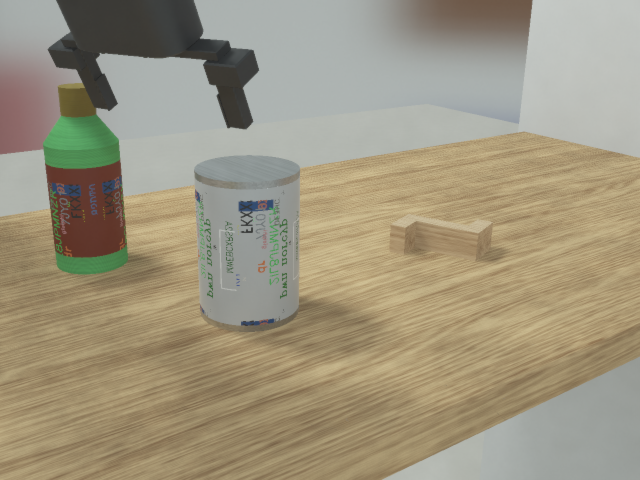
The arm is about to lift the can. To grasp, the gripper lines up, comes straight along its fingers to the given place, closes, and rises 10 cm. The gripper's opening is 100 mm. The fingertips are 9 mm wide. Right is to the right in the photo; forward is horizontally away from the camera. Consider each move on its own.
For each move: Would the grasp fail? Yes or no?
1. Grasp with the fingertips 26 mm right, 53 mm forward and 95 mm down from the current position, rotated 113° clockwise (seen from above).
Yes
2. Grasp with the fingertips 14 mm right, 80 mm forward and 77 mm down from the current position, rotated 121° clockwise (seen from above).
Yes
